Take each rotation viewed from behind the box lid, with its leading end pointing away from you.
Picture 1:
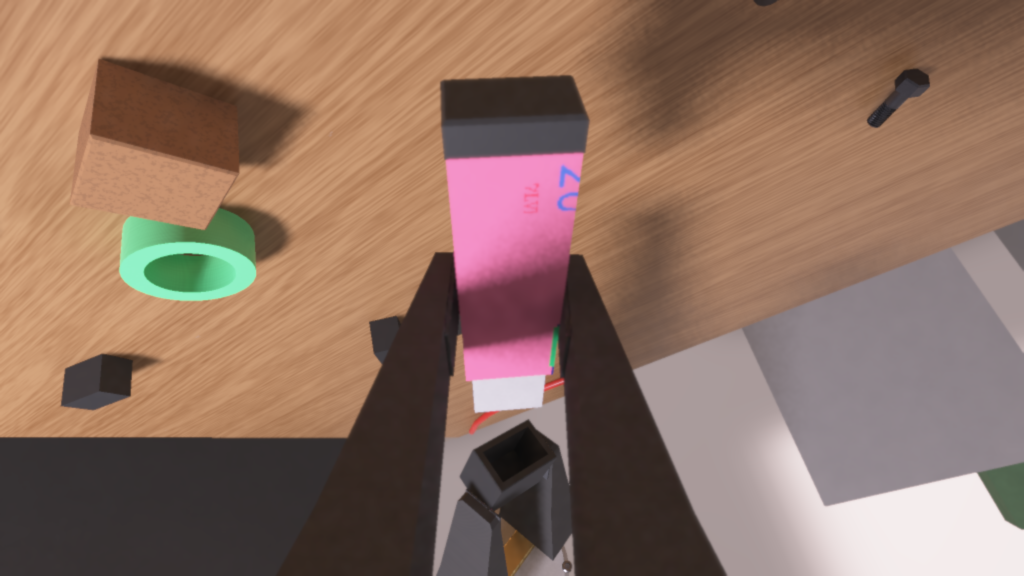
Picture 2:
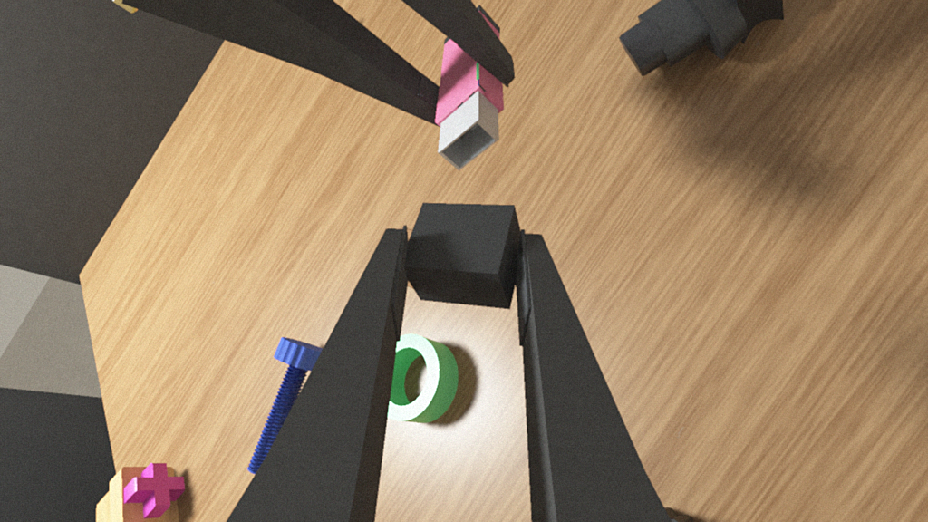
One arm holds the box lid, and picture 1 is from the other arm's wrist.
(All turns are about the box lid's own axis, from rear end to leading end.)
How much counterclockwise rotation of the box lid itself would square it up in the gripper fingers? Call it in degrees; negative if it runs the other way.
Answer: -15.8
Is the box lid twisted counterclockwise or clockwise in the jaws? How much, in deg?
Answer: counterclockwise, 15.8 degrees
